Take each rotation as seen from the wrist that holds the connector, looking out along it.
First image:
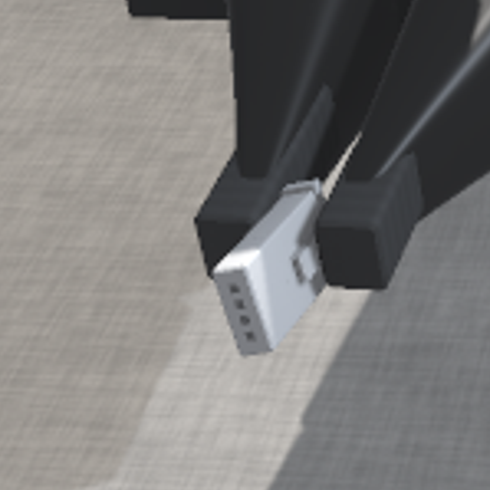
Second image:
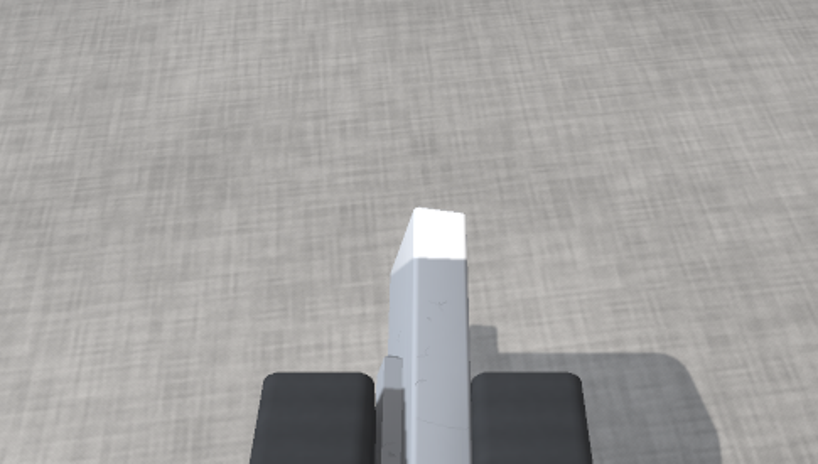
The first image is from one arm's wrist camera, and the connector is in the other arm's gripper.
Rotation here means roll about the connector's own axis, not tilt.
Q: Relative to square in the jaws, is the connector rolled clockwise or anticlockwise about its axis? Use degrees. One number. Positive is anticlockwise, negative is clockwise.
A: -13
